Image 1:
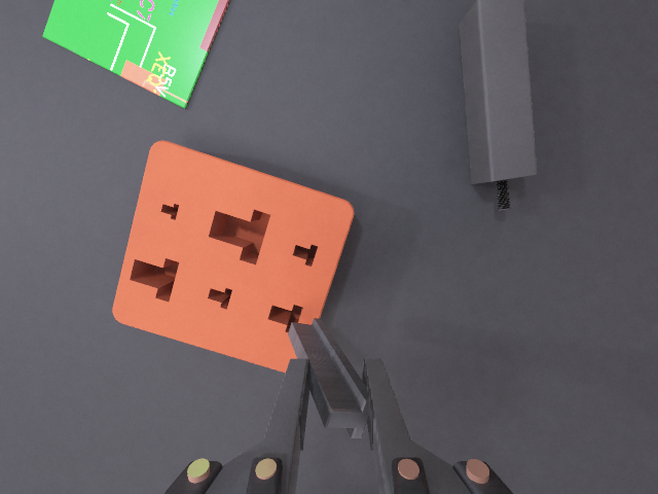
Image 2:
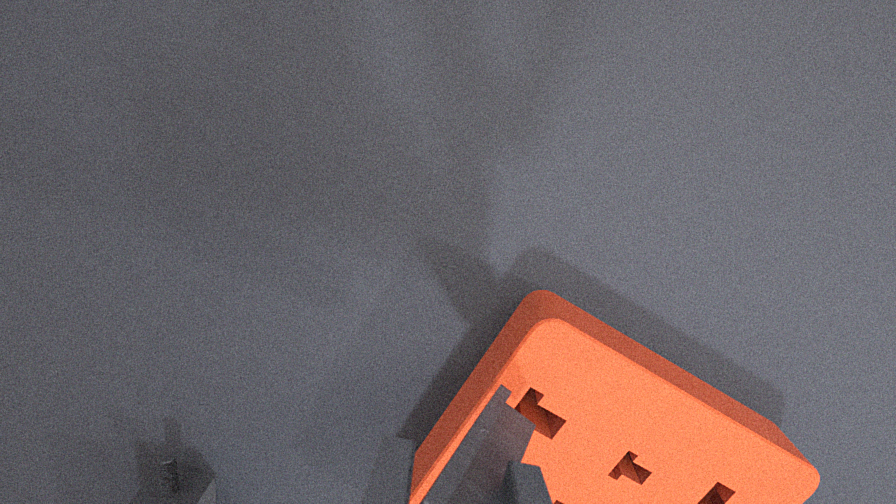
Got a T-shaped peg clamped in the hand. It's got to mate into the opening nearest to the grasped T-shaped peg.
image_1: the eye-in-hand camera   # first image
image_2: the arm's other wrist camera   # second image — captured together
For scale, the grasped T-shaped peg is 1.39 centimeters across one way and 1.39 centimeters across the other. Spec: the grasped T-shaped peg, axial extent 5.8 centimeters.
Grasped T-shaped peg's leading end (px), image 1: (303, 329)
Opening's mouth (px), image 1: (284, 316)
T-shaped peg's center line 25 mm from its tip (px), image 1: (317, 358)
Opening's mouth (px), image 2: (537, 418)
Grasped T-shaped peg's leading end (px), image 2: (508, 417)
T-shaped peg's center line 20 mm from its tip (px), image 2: (490, 451)
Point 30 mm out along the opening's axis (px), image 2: (552, 492)
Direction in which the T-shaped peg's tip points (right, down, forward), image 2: [0.33, -0.13, 0.93]
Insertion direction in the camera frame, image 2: [0.05, -0.30, 0.95]
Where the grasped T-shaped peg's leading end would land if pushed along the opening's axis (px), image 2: (507, 400)
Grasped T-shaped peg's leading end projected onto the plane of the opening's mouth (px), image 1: (304, 323)

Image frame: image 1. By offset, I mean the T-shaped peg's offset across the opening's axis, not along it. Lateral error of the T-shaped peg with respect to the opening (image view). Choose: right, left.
Right

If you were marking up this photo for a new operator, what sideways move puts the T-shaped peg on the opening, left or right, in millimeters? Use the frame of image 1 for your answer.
Left, 10.7 mm

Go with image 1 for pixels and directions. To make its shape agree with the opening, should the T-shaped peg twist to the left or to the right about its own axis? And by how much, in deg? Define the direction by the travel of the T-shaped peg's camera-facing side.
0.8° right

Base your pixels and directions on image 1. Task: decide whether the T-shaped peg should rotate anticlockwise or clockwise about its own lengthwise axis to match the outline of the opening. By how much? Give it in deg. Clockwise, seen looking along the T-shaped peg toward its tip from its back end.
0.8° clockwise

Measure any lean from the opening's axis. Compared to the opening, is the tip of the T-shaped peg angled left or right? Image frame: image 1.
Left.

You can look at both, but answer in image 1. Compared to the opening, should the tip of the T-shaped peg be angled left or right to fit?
Right.
